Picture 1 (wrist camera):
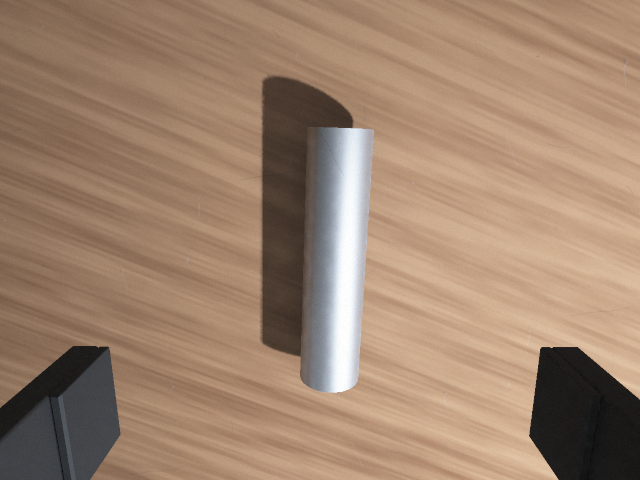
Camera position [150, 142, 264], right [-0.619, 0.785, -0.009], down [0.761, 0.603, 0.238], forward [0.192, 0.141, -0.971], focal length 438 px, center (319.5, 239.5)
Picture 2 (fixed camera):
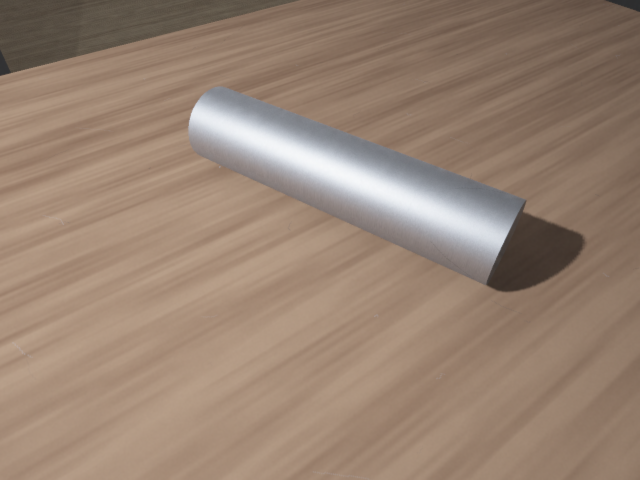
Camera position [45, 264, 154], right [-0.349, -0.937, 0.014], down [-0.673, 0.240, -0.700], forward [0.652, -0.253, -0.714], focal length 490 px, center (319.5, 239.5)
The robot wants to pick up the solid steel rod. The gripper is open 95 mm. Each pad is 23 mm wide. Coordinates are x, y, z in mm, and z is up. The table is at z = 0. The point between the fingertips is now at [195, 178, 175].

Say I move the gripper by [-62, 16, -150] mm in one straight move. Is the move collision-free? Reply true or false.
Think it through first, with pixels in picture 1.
Path of the gripper's tip: [323, 391] to [419, 168]
Height above the table: 175 mm to 26 mm
After 154 mm, a finger hits the solid steel rod at [325, 194].
Answer: false

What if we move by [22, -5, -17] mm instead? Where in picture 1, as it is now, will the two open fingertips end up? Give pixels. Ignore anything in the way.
[86, 400] and [432, 401]

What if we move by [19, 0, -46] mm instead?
[148, 352] and [430, 352]

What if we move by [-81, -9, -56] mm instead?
[310, 94] and [615, 93]

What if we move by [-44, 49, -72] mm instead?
[371, 276] and [620, 276]

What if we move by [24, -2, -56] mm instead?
[147, 345] and [410, 345]
